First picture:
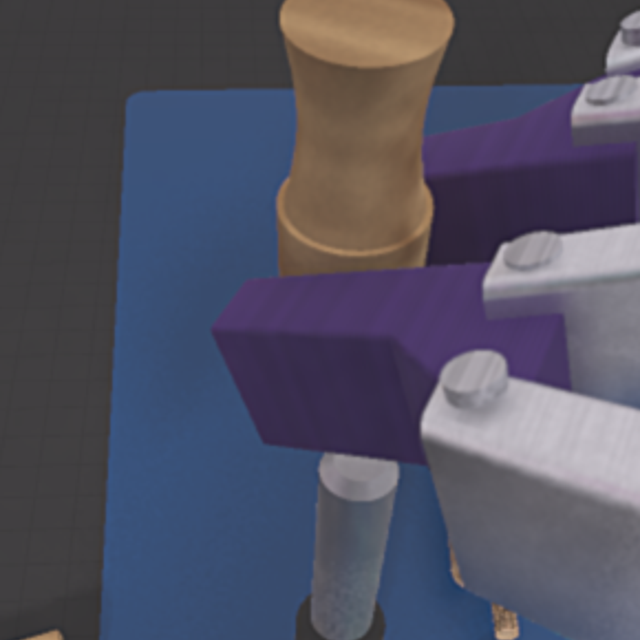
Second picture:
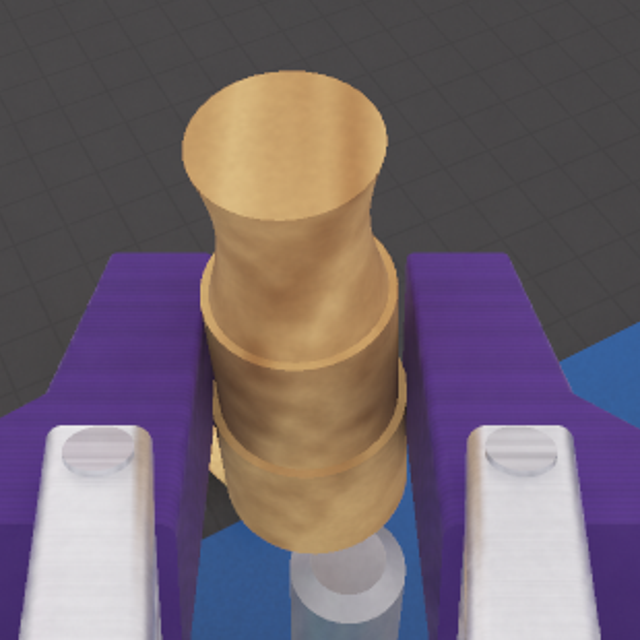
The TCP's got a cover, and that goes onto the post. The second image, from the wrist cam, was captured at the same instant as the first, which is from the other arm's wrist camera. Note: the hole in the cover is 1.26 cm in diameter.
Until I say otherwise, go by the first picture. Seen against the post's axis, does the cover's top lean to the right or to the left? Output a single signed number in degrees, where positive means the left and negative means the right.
+1

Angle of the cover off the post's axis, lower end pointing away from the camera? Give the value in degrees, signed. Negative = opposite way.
+3

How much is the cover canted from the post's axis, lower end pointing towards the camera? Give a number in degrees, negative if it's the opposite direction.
-3

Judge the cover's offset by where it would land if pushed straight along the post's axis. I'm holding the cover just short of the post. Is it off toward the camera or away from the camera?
It's off toward the camera.
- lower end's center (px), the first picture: (342, 403)
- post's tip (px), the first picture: (360, 460)
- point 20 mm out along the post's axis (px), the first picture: (373, 351)
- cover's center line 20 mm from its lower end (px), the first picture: (350, 273)
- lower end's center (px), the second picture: (316, 470)
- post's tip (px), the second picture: (348, 558)
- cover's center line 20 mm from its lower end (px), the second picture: (304, 347)
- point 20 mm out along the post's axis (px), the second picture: (352, 454)
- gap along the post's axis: 13.1 mm
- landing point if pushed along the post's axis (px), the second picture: (315, 536)
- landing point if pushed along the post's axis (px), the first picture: (336, 471)
